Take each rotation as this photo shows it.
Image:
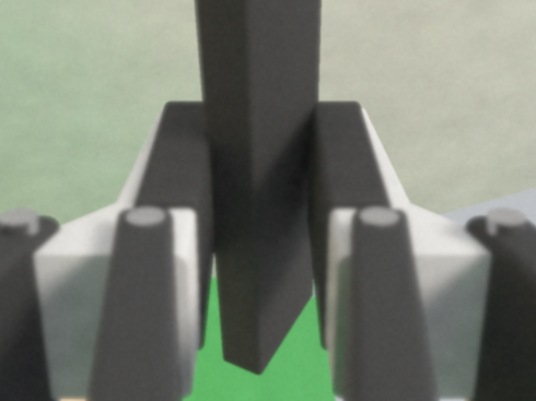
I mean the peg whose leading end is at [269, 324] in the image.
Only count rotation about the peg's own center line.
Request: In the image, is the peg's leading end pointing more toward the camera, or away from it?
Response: Away
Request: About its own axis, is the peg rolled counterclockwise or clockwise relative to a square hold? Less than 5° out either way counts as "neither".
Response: Clockwise
